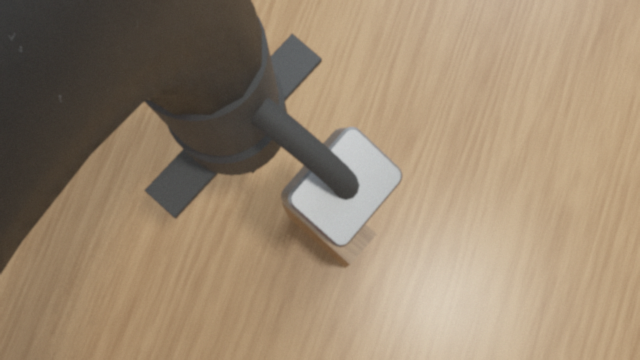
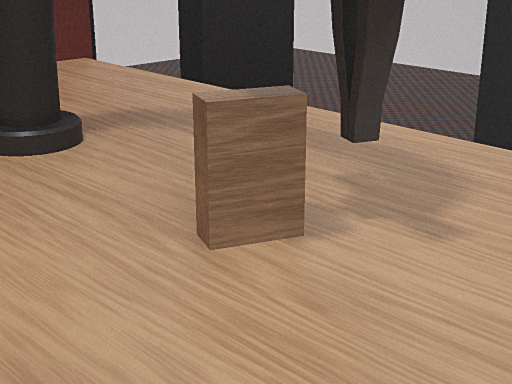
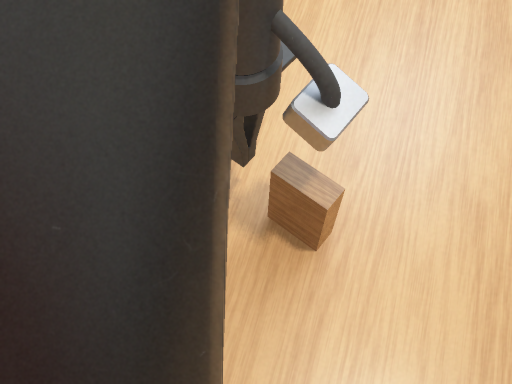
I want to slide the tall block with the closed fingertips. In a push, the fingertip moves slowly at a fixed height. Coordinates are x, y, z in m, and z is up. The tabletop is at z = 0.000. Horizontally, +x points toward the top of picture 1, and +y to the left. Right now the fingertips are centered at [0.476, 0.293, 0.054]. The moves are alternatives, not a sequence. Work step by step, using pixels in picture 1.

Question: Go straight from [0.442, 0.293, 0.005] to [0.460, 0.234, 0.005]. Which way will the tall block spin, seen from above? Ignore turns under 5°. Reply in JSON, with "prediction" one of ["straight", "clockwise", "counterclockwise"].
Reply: Center of mass: [328, 224]
Path: [257, 210] to [333, 187]
Looking along the push, its line passes 0.030 m left of the center of mass.
Pushing on the left turns it clockwise.
Answer: {"prediction": "clockwise"}

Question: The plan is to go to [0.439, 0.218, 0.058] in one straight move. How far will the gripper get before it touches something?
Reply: Path of the gripper's tip: [252, 156] to [356, 206]
Height above the table: 0.054 m to 0.058 m
After 0.036 m, a finger hits the tall block at [300, 183].
Answer: About 0.036 m
